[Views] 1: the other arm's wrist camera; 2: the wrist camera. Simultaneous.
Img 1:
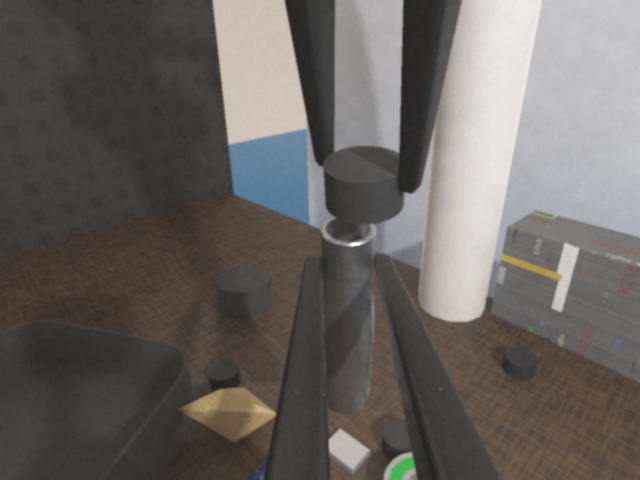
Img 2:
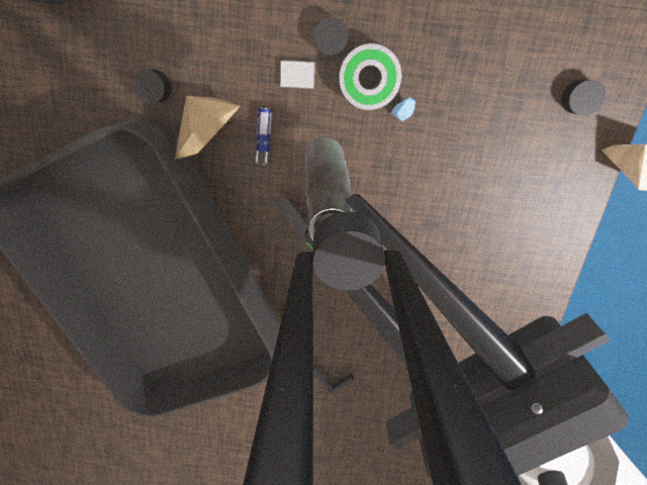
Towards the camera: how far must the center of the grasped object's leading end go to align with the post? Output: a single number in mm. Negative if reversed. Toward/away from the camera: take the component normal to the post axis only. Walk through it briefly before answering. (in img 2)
Img 2: leading end at [346, 240], post at [332, 230]
Img 1: leading end at [364, 203], post at [348, 228]
Let g be the gap along the axis, d the offset away from img 2's camera, and s the offset to the right in img 2
s ≈ 4.9 mm
In img 2 it looks 4.2 mm out along the axis: 0.48 g + 0.88 d - 0.03 s = 4.2
In img 1 it looks 8.1 mm out along the axis: 0.83 g - 0.49 d - 0.25 s = 8.1
Solving: g = 10.7 mm, d = -0.9 mm
Answer: -0.9

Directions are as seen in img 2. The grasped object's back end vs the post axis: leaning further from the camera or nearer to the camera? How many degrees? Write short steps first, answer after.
Leading end at [346, 240]
10 mm back along its center line: [348, 255]
If it were straight, that would be at [348, 254]
The difference has a component of 1.1 px further from the camera
At about 2.44 px/mm, that's 1.1 / 2.44 = 0.5 mm
Its back end leans asin(0.5 / 10) = 3° that way, so its leading end points nearer to the camera
Answer: further, 3 degrees

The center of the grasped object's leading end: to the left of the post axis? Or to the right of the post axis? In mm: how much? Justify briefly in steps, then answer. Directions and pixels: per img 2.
Leading end at [346, 240], post at [332, 230]
Gap along the axis ≈ 10.6 mm
Pushed straight on, it lands at [344, 226]
Its miss has a component of 12.7 px to the right
Scale that way ≈ 2.57 px/mm
Offset = 12.7 / 2.57 = 4.9 mm
Answer: right, 4.9 mm
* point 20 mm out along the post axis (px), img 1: [349, 173]
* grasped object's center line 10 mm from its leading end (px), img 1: [364, 174]
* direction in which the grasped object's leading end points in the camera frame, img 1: [0.06, 0.81, 0.59]
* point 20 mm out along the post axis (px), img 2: [334, 257]
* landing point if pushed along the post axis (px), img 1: [362, 231]

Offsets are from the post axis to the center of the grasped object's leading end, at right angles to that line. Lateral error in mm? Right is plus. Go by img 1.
4.8 mm

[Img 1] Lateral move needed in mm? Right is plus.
-4.8 mm
